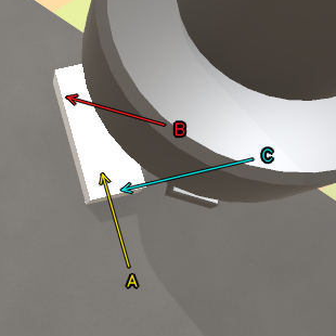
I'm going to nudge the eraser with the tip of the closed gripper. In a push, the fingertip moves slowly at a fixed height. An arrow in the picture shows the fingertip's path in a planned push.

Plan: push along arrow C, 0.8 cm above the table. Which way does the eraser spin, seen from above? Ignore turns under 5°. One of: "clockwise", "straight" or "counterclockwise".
clockwise
